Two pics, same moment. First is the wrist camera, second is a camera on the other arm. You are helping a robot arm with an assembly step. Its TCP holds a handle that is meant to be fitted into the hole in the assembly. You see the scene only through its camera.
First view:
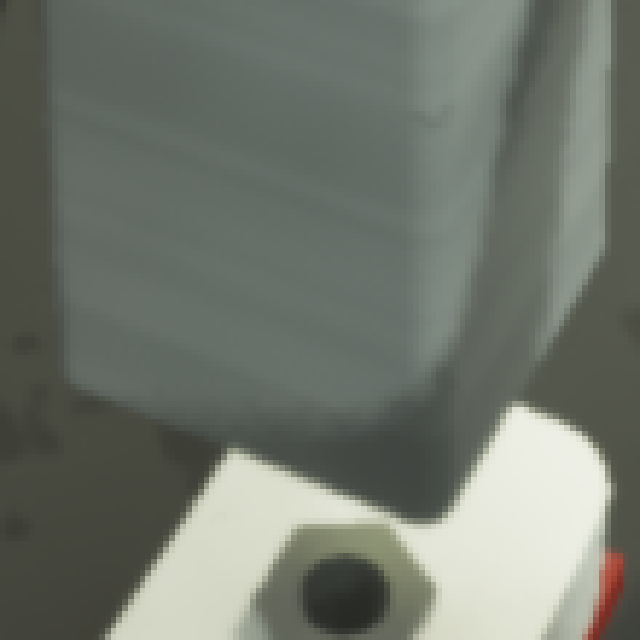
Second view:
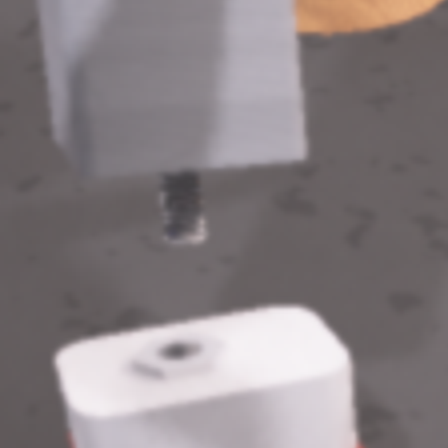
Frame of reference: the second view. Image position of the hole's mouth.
(180, 350)
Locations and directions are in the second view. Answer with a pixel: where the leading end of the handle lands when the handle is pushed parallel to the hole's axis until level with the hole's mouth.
(201, 341)
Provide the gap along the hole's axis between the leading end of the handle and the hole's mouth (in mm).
15.9
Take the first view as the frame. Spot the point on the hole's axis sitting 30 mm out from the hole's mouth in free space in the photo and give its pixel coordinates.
(339, 342)
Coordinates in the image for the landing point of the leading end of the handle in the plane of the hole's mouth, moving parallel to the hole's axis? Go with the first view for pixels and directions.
(344, 548)
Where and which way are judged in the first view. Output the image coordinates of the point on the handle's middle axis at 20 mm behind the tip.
(339, 227)
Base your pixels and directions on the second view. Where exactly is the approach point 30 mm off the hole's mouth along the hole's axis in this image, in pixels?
(146, 143)
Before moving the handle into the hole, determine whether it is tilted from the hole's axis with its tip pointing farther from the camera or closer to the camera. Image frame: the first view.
Closer
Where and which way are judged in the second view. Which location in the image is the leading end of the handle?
(185, 237)
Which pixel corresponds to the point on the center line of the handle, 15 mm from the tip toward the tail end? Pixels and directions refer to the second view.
(174, 129)
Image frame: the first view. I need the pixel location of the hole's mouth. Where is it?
(344, 594)
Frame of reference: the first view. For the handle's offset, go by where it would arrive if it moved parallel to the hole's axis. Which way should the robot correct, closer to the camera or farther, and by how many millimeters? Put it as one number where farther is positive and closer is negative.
-4.1 mm
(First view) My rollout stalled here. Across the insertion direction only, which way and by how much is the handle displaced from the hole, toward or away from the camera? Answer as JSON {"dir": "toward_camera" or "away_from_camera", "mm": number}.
{"dir": "away_from_camera", "mm": 4.1}
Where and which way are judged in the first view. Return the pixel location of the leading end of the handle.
(342, 420)
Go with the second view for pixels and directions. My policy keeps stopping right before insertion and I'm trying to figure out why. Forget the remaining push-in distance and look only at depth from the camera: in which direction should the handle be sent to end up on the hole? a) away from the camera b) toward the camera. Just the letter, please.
b
